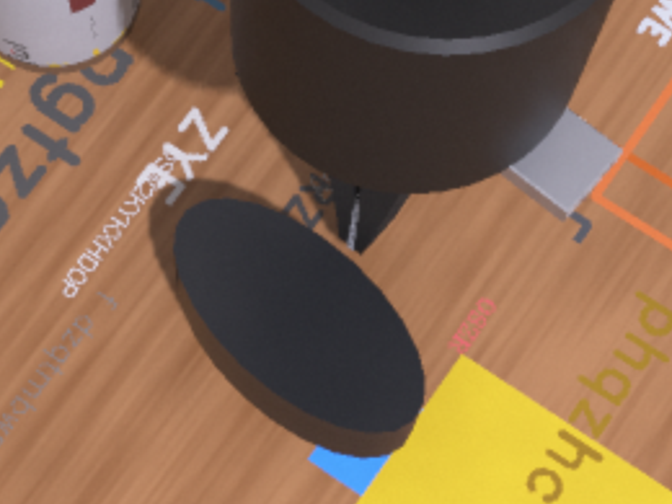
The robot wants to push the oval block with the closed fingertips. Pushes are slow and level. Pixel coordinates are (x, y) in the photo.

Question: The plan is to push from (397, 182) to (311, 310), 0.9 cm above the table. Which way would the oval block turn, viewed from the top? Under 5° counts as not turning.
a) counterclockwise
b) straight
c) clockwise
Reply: b
